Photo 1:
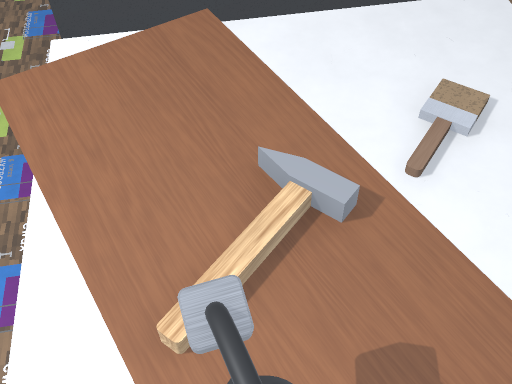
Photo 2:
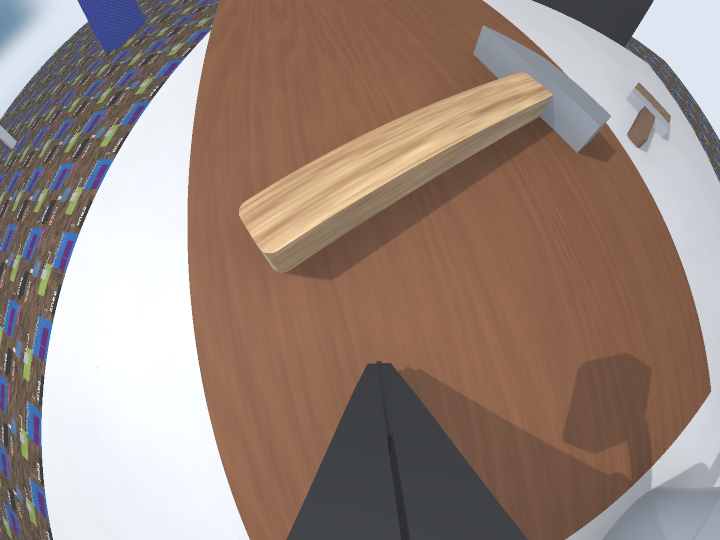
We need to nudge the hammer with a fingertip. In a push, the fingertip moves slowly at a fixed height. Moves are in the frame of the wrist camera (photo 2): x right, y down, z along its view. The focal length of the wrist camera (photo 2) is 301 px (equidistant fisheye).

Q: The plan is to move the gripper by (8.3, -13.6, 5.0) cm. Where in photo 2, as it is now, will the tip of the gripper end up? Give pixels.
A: (504, 114)

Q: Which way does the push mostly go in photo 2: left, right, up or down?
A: up

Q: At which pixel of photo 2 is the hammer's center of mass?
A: (539, 93)

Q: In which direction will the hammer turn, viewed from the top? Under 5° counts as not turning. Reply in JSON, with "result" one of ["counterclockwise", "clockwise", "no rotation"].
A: {"result": "clockwise"}
